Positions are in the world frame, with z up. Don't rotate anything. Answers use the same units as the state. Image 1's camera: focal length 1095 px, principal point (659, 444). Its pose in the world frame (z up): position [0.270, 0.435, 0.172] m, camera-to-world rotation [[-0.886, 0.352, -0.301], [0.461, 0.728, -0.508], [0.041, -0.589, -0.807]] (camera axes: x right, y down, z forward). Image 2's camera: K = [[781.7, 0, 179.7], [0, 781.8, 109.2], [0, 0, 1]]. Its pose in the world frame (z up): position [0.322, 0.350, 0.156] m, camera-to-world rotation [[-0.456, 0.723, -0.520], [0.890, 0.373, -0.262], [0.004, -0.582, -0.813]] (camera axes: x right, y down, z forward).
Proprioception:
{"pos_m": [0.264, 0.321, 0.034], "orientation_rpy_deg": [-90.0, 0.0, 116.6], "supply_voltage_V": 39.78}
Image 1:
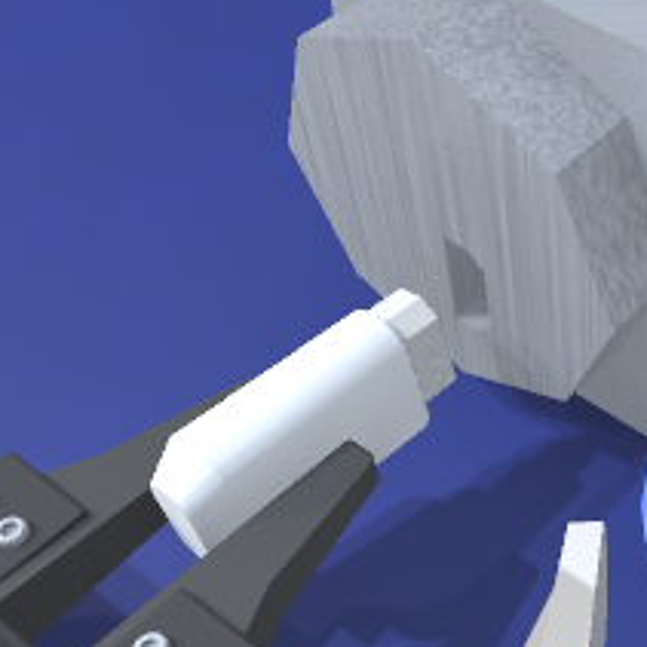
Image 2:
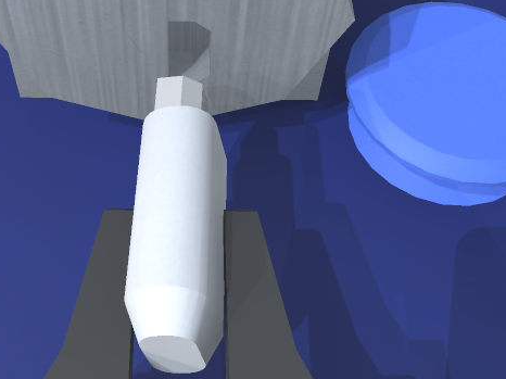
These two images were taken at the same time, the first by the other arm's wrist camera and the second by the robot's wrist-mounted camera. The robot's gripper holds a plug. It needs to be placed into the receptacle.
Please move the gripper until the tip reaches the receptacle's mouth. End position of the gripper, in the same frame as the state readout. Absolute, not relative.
[0.255, 0.317, 0.038]
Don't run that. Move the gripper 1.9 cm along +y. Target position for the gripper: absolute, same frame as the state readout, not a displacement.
[0.264, 0.340, 0.034]
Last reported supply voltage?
39.78 V
